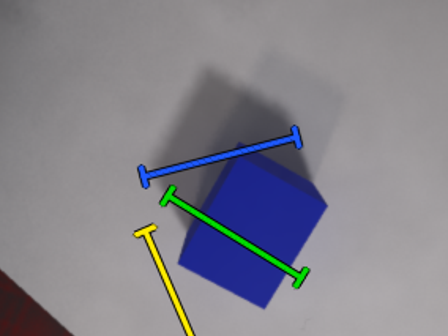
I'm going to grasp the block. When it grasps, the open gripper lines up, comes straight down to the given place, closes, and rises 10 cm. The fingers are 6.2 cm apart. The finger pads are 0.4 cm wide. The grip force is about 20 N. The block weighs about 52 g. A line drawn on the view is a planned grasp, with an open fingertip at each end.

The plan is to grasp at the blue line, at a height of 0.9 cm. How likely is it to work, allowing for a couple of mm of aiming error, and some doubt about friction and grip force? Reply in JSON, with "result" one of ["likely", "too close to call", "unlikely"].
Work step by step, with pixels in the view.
Open fingertips: (143, 176) and (296, 137)
Way in: clear.
The fingers overlap it by 2.7 cm from their tips.
They only catch its edge, so the first finger pushes it aside.
Answer: {"result": "unlikely"}
